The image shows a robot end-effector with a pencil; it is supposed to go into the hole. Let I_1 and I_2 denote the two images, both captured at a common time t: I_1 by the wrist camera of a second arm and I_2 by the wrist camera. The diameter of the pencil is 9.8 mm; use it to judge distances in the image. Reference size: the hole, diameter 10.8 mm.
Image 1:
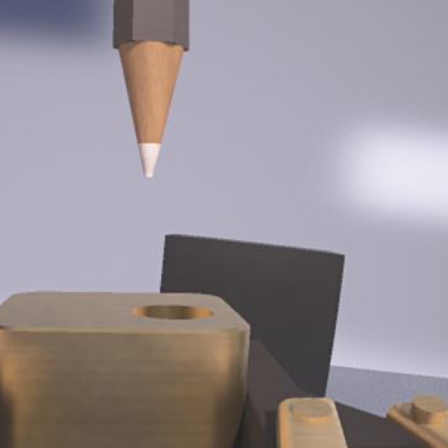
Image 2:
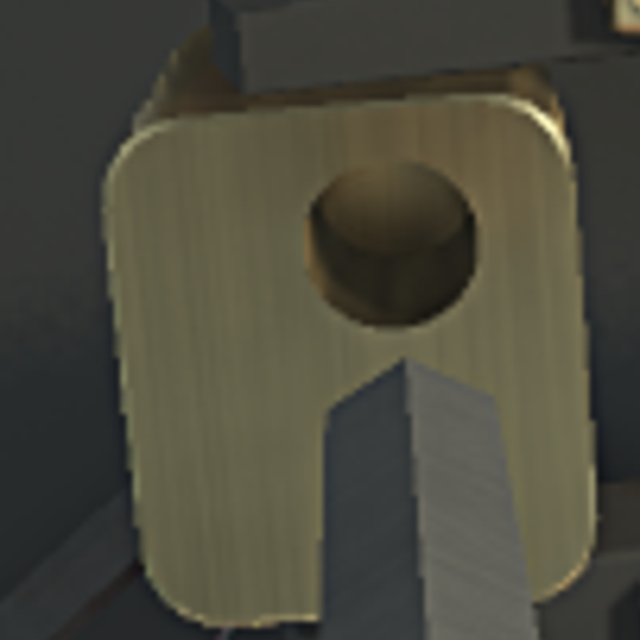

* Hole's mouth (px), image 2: [391, 244]
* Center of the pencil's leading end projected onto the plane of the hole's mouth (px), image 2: [409, 301]
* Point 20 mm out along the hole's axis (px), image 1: [176, 158]
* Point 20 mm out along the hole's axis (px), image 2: [386, 320]

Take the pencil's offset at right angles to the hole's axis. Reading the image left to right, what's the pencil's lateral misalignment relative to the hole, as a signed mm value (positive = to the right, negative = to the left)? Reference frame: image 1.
-3.6 mm

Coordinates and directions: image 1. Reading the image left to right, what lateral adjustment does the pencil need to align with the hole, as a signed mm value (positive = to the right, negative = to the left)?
+3.6 mm
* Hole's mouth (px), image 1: [173, 311]
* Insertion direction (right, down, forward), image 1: [-0.01, 0.99, 0.17]
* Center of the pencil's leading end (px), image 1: [148, 176]

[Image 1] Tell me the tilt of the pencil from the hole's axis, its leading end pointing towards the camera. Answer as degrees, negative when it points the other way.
-1
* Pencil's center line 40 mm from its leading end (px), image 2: [424, 592]
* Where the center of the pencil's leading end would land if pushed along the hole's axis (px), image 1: [145, 312]

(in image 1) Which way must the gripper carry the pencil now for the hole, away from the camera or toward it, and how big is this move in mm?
Away from the camera, 1.1 mm.

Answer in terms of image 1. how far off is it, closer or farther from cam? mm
closer, 1.1 mm
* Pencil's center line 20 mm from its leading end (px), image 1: [151, 24]
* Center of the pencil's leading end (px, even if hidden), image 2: [407, 372]
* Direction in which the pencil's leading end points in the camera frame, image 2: [-0.03, -0.33, 0.94]
